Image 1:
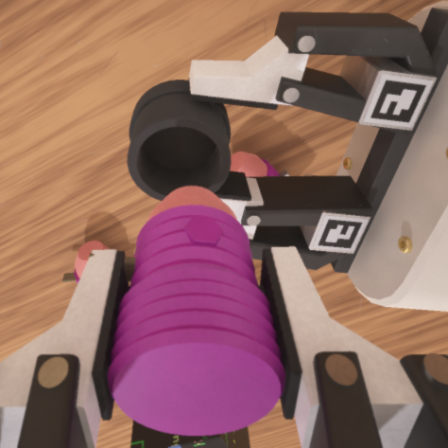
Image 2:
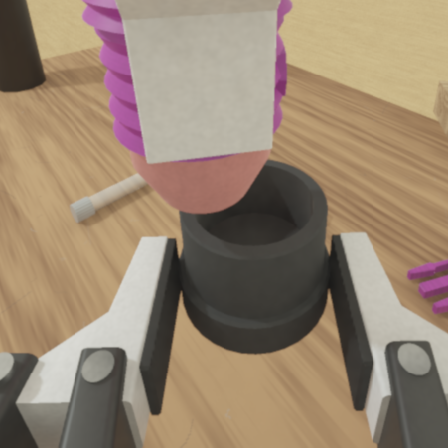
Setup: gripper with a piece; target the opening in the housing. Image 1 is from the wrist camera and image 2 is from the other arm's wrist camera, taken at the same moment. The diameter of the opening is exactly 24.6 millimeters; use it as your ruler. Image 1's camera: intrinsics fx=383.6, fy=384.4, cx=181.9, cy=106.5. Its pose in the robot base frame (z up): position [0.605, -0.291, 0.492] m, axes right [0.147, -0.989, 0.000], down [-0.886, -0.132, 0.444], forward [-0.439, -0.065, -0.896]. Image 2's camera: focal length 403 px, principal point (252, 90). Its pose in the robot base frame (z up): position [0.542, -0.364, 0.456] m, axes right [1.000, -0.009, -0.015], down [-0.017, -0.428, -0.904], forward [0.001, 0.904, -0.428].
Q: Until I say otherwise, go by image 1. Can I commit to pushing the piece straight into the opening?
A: No. Shift the piece 3.6 mm left and 9.4 mm to the near side. Then slide it straight in.
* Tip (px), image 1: (191, 209)
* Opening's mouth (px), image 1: (179, 163)
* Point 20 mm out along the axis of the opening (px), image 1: (177, 211)
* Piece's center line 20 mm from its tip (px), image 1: (193, 268)
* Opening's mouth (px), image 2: (253, 199)
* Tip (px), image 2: (205, 182)
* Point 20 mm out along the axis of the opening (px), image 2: (251, 113)
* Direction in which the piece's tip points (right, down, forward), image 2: [0.02, 0.90, 0.43]
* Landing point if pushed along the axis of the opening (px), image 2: (208, 217)
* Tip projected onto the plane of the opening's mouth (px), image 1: (191, 190)
